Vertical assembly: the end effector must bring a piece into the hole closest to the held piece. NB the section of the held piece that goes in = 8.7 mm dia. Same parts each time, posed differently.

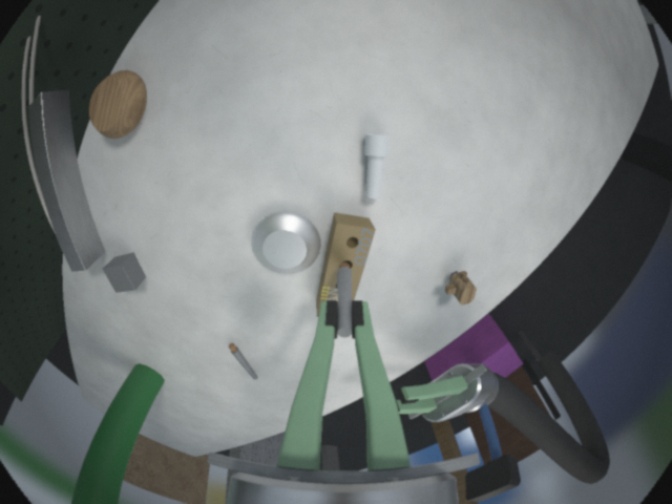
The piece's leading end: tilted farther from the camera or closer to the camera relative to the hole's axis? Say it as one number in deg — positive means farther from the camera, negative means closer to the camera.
6
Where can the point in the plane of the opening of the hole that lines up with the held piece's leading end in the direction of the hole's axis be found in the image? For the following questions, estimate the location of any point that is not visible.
[344, 265]

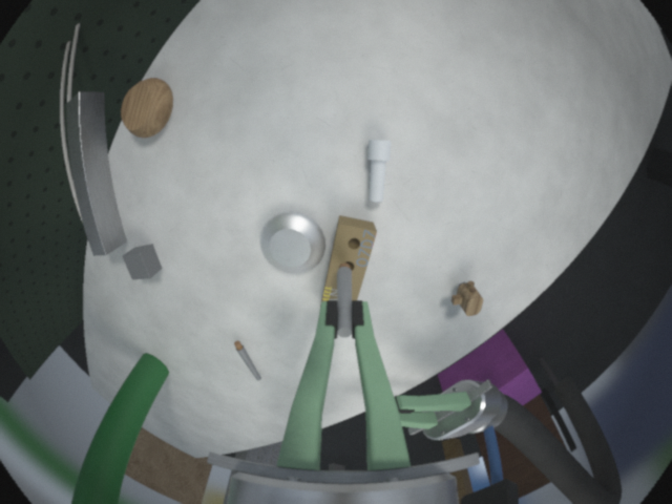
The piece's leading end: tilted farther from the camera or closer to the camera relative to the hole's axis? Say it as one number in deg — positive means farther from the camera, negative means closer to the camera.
0
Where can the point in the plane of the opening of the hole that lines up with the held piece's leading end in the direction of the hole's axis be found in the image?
[344, 263]

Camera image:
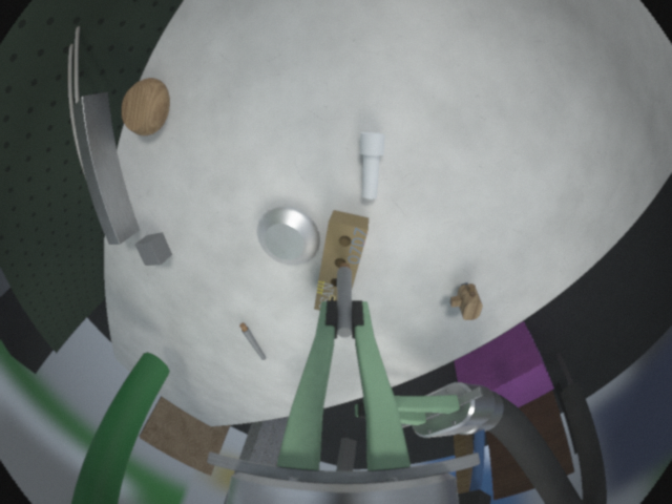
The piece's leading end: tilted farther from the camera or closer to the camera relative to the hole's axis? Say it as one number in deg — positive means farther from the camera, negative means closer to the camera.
8
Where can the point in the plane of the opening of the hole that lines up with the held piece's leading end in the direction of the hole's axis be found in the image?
[345, 263]

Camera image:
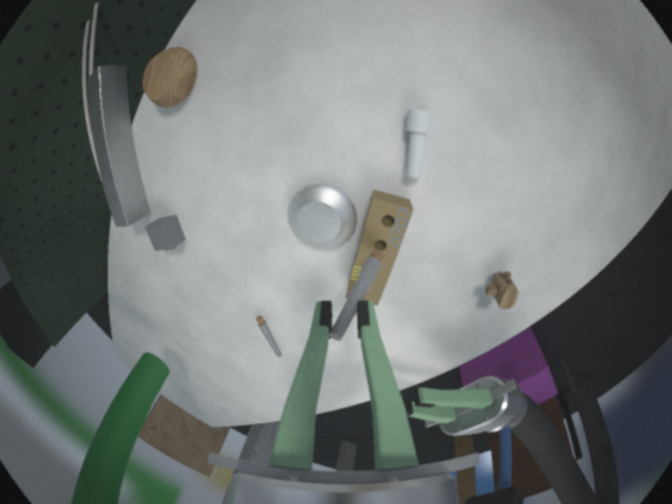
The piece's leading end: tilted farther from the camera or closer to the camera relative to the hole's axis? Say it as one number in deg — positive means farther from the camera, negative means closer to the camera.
-11
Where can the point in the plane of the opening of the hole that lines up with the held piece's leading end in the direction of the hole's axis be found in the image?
[377, 250]

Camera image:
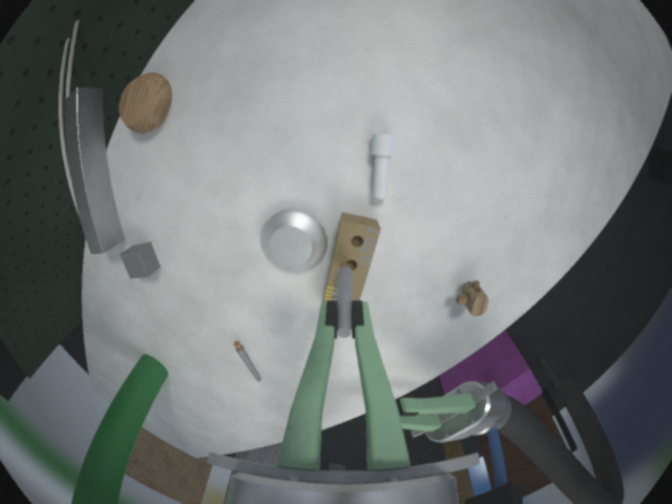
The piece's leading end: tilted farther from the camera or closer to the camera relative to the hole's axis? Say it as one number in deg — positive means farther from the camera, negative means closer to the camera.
0
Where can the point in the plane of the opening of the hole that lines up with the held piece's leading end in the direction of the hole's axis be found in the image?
[345, 266]

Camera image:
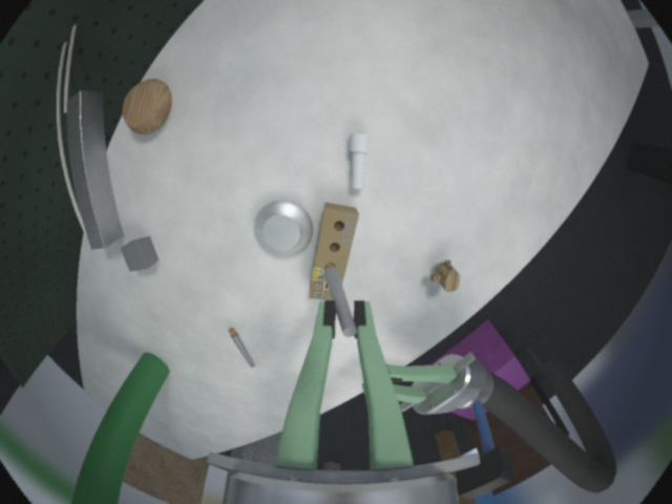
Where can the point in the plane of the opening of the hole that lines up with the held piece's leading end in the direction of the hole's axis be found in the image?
[328, 250]

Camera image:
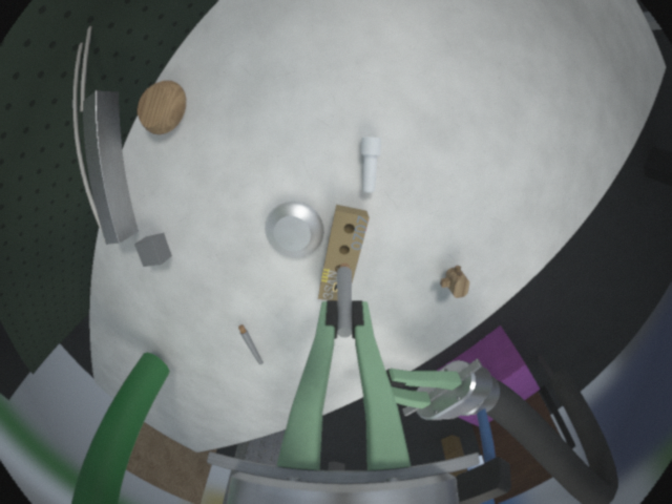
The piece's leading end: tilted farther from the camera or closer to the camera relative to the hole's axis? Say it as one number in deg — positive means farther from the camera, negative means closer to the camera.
0
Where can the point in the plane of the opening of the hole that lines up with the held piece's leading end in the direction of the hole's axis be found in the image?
[344, 249]

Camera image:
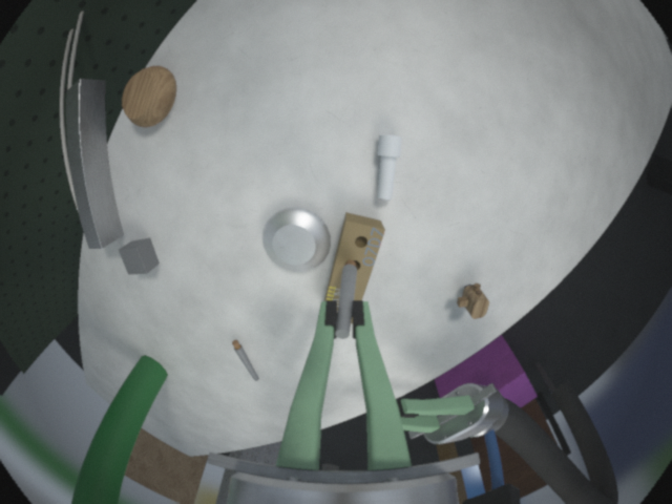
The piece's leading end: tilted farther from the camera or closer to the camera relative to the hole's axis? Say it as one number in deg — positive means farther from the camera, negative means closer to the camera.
-3
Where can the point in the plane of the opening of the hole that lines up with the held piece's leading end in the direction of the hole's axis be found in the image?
[350, 264]
